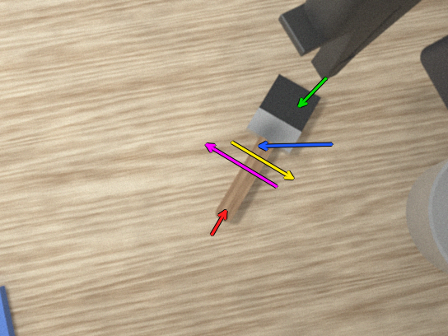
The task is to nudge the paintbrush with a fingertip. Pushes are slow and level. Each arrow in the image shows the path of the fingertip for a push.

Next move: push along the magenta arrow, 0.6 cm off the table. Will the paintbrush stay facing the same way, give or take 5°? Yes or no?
No
